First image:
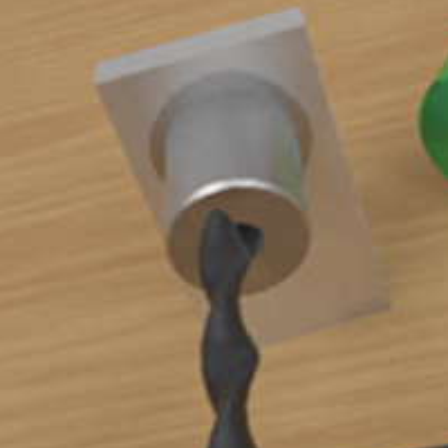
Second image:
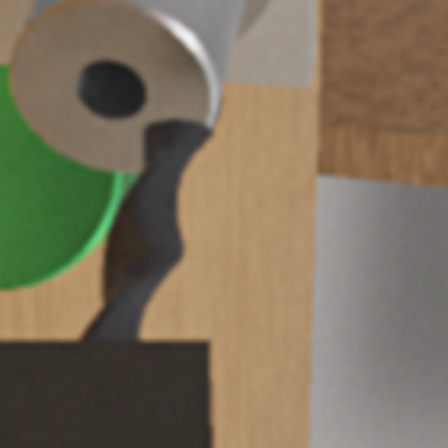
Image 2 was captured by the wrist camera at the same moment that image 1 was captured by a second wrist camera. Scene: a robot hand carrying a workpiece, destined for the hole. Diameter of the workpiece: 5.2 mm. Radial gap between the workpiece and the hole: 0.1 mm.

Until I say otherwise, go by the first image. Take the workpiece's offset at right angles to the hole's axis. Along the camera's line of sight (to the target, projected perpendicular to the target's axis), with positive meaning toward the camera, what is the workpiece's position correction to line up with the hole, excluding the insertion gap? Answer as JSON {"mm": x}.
{"mm": -6}
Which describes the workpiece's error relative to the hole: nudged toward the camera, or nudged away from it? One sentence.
It's nudged toward the camera.
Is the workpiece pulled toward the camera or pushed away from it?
pulled
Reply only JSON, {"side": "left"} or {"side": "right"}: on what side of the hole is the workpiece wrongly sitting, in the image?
{"side": "left"}
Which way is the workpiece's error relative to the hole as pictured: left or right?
Left
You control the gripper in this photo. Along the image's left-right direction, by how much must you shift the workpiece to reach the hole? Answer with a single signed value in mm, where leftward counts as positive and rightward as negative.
-2 mm
